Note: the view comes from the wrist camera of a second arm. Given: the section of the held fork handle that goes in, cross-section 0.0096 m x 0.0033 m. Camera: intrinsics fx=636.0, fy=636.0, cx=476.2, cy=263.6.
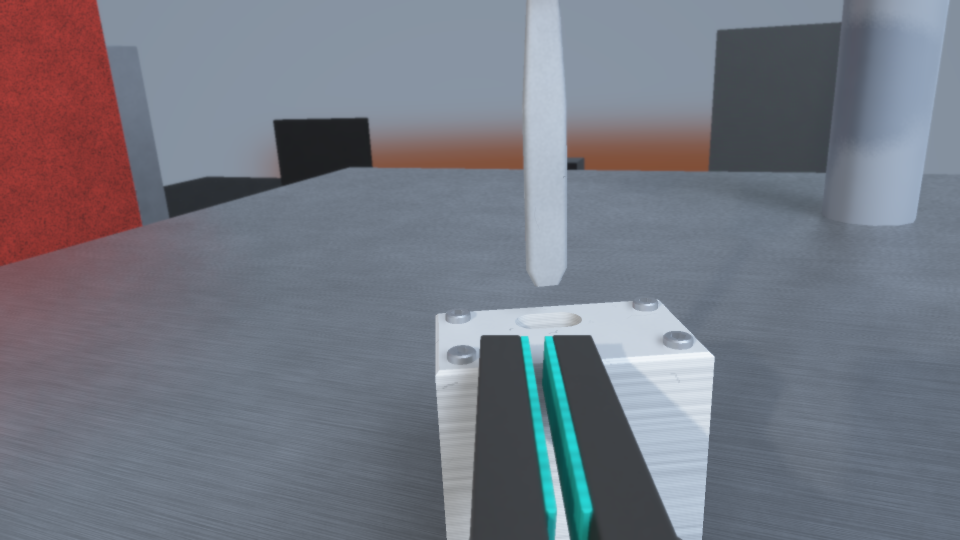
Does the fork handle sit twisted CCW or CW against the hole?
It sits twisted 5.9° CCW.
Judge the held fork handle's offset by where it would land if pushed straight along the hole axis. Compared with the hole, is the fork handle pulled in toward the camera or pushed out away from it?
Pushed out
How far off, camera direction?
1.9 mm too far from the camera.
